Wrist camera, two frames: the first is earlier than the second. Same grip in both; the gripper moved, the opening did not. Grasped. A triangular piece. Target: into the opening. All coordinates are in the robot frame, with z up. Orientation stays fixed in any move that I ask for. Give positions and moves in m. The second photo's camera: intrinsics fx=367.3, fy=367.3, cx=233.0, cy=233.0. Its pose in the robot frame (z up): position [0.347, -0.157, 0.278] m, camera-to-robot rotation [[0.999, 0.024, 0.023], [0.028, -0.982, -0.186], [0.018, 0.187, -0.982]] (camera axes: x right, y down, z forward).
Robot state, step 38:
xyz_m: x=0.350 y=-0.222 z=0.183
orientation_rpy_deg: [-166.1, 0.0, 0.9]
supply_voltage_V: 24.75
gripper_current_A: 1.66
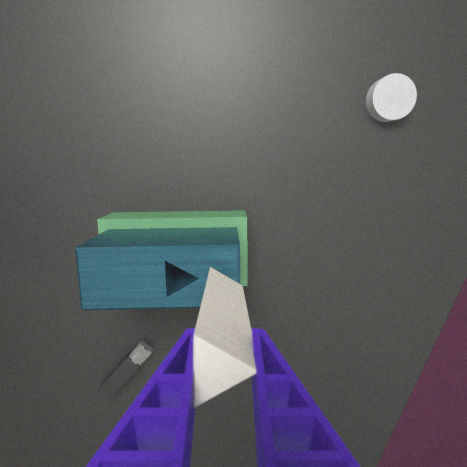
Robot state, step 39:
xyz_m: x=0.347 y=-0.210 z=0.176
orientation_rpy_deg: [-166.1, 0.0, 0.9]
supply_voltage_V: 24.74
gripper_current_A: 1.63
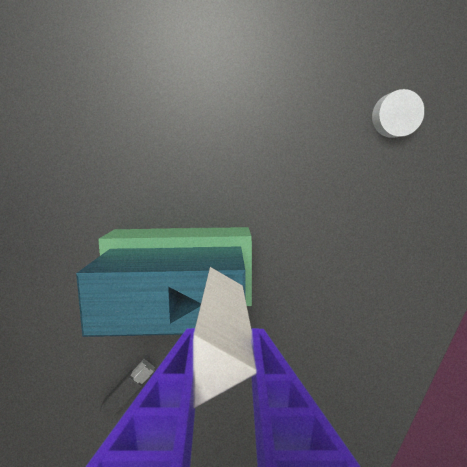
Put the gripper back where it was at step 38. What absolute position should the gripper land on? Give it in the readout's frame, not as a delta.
x=0.350 y=-0.222 z=0.183
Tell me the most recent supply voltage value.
24.74 V
